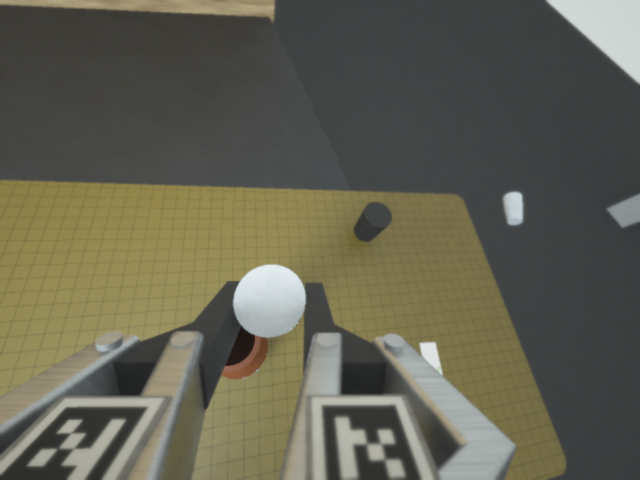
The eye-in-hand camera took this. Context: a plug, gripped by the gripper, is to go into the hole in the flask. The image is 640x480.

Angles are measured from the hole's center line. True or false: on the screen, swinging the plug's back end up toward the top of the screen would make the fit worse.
False

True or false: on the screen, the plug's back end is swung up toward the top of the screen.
False

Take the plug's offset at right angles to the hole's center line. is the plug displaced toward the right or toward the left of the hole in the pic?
toward the right

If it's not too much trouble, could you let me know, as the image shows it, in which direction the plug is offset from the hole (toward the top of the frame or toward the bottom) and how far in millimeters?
Toward the top of the frame, 12 mm

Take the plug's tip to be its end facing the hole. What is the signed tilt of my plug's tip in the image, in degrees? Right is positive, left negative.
8°
